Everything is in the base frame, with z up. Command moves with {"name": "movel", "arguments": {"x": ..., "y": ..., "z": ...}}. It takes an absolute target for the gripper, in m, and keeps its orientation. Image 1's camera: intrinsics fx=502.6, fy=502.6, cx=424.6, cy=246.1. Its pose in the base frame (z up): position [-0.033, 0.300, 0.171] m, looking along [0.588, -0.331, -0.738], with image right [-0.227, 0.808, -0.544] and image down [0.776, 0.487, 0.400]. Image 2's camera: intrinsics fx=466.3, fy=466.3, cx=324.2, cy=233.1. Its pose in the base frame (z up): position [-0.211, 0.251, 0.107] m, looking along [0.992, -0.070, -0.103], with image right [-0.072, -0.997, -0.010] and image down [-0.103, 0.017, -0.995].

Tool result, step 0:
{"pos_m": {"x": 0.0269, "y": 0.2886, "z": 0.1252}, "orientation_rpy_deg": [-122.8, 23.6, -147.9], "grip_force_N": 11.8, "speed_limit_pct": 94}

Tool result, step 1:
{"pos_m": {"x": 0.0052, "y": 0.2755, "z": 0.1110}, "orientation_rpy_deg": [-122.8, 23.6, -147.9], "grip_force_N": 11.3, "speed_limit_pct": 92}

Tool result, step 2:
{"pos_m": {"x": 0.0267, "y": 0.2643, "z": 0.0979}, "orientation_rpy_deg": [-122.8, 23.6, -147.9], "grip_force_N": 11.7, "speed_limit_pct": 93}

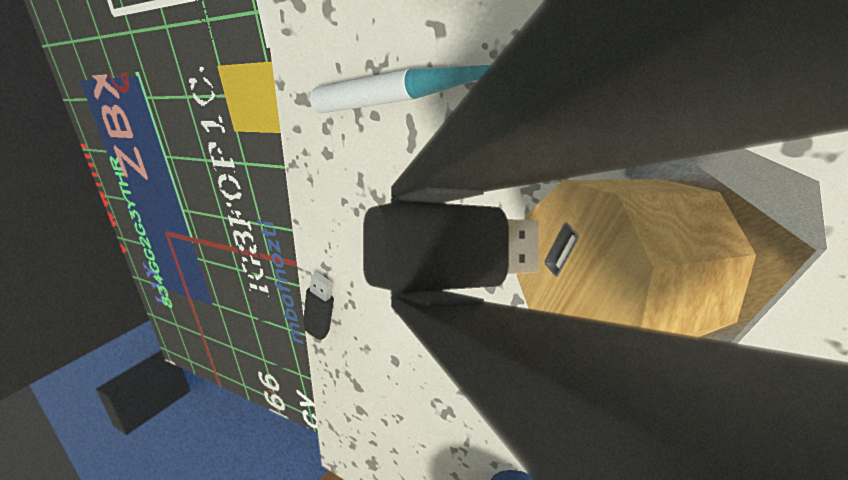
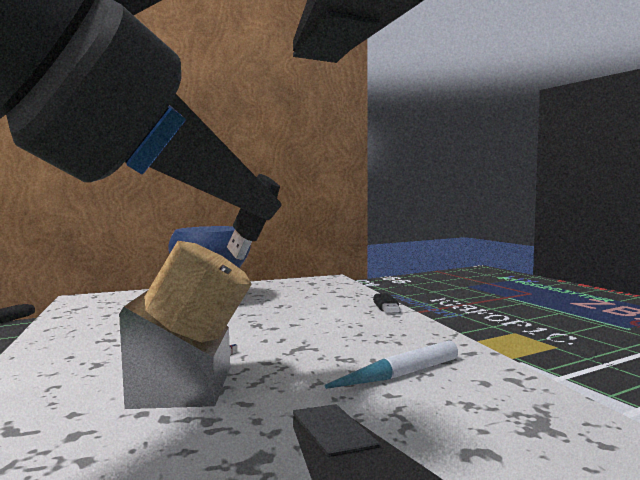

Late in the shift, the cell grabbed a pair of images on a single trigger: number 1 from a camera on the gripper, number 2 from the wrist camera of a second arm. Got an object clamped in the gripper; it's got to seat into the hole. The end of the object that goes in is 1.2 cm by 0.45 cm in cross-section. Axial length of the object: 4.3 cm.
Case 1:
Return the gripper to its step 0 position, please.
{"name": "movel", "arguments": {"x": 0.0269, "y": 0.2886, "z": 0.1252}}
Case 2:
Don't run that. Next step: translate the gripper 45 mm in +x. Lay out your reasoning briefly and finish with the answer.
Now at {"x": 0.0267, "y": 0.2643, "z": 0.0979}
Move by {"x": 0.0450, "y": 0.0000, "z": 0.0000}
x: 0.0267 + 0.0450 = 0.0717
y: 0.2643 + 0.0000 = 0.2643
z: 0.0979 + 0.0000 = 0.0979
Answer: {"name": "movel", "arguments": {"x": 0.0717, "y": 0.2643, "z": 0.0979}}
